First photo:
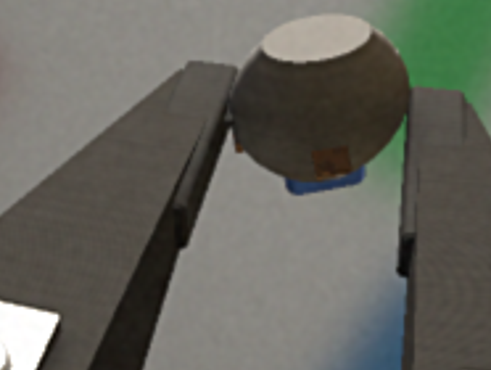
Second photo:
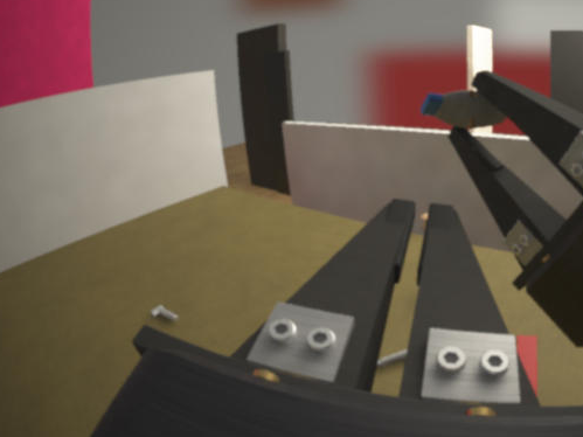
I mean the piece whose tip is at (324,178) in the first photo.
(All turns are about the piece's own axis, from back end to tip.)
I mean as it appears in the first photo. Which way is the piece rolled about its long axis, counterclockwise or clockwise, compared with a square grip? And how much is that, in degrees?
counterclockwise, 18 degrees
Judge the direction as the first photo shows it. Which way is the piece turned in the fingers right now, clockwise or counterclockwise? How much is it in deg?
counterclockwise, 18 degrees
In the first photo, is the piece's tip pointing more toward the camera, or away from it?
away
